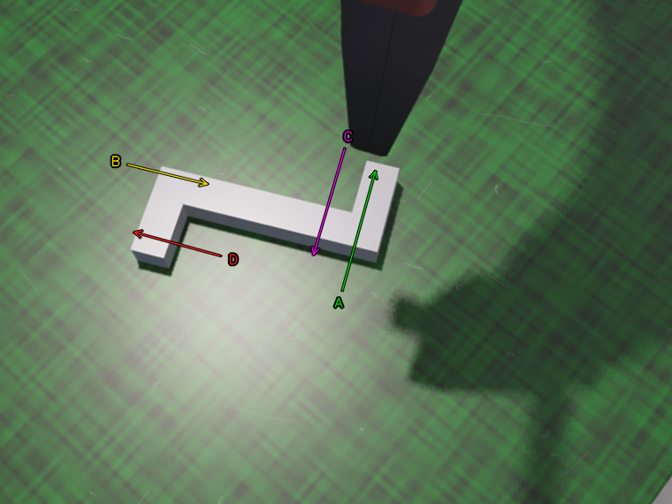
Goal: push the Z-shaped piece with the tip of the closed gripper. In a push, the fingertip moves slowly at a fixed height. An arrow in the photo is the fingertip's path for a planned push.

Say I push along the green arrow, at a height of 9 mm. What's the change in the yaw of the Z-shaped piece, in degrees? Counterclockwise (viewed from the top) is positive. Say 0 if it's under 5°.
36
